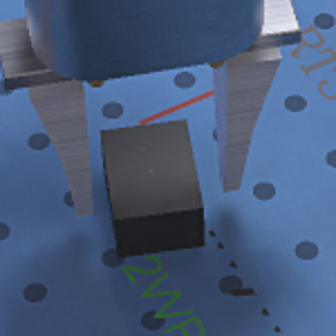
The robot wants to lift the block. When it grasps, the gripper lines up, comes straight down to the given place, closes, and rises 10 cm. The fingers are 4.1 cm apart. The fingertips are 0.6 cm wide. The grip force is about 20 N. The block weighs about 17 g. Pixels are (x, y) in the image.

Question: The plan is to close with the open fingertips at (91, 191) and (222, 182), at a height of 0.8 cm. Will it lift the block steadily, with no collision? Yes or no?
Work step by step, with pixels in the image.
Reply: Way in: clear.
The fingers overlap it by 1.1 cm from their tips.
Width at the pads: 2.7 cm
Once gripped, the pads press on it head-on.
Weight: about 17 g
Center of mass: (152, 188), 0.2 cm horizontally from the middle of where it's gripped
The pads can hold that.
Answer: Yes
